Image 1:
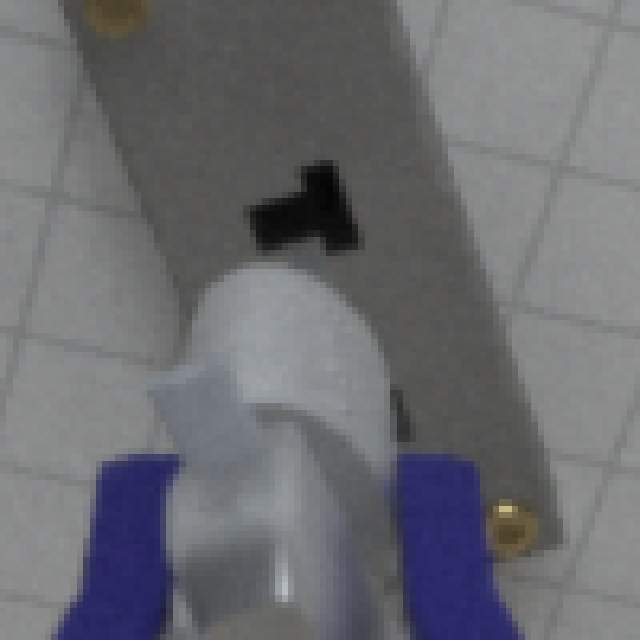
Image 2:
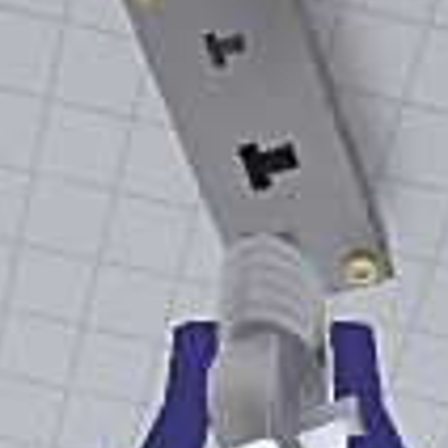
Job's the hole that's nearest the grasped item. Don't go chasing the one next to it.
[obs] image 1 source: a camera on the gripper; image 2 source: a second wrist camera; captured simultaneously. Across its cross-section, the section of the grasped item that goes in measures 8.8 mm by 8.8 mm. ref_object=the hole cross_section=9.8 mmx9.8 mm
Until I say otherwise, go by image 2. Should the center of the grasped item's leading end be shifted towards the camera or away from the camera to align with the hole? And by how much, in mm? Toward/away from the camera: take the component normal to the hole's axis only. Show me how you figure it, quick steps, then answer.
Image 2: tip at (274, 245), hole at (270, 162)
Image 1: tip at (292, 302), hole at (300, 217)
Let g be the gap along the axis, d the offset away from image 2's camera, and s the offset to the right in image 2
s ≈ 0.9 mm
In image 2 it looks 14.2 mm out along the axis: 0.48 g + 0.88 d = 14.2
In image 1 it looks 7.7 mm out along the axis: 0.43 g - 0.9 d - 0.02 s = 7.7
Solving: g = 24.2 mm, d = 3.0 mm
Final answer: 3.0 mm towards
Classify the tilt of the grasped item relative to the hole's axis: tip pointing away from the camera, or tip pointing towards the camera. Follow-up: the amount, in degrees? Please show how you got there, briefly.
If it were straight, the grasped item would be seen about 33° from end-on
It's seen about 33° from end-on
Its tail end leans 33 - 33 = 0°
Final answer: 0 deg
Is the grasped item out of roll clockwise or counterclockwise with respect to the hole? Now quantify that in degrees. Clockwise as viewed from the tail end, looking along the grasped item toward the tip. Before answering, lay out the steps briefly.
Across its tip, its midline runs from (252, 253) to (296, 236)
Matched to the hole, that would run from (251, 252) to (297, 238)
So it's rolled about 5° counterclockwise
Final answer: 5 deg counterclockwise
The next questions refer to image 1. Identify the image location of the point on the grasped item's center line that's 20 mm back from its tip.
(291, 417)
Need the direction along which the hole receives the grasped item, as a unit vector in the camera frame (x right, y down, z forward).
[-0.04, -0.40, 0.92]
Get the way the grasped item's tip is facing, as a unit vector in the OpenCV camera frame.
[-0.04, -0.40, 0.92]
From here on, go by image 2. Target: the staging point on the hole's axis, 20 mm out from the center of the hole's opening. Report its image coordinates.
(269, 217)
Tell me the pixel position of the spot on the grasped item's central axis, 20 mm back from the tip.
(273, 316)
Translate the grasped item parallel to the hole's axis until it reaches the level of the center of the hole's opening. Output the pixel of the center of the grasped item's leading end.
(274, 176)
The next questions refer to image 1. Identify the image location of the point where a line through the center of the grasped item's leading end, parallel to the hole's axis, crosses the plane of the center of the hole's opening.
(292, 190)
